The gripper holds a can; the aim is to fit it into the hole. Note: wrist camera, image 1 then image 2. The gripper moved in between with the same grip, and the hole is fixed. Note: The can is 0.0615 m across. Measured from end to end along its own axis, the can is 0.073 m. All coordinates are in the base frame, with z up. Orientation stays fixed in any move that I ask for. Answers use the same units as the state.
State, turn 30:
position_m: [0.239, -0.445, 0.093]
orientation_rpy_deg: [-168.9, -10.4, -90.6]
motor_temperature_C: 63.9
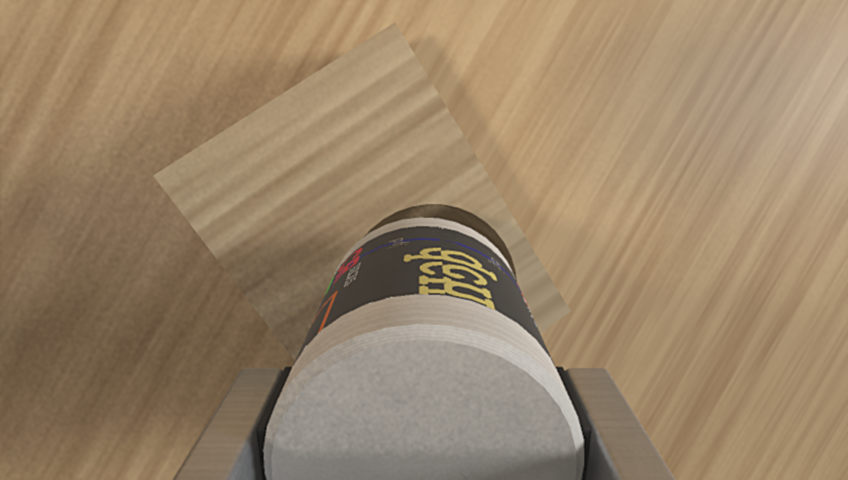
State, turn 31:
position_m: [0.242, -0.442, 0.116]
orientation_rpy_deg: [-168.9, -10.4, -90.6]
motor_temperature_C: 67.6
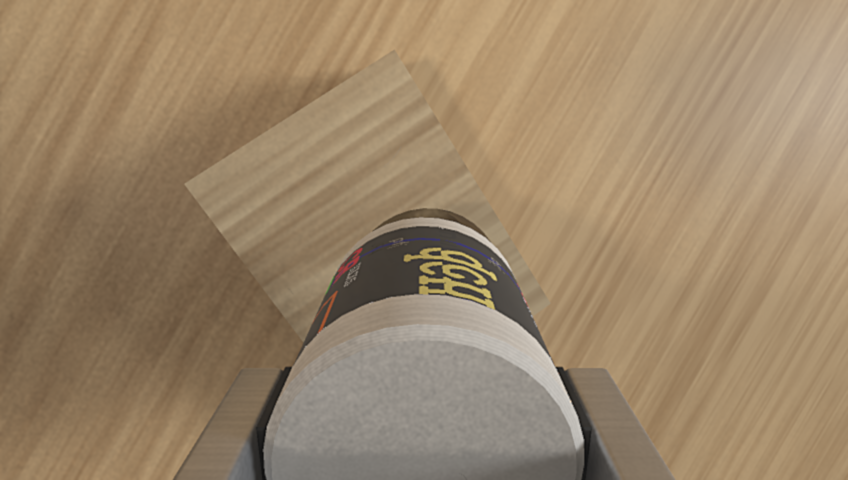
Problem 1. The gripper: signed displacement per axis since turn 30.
[0.003, 0.003, 0.023]
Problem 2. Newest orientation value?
[-168.9, -10.4, -90.6]
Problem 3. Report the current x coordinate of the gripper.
0.242
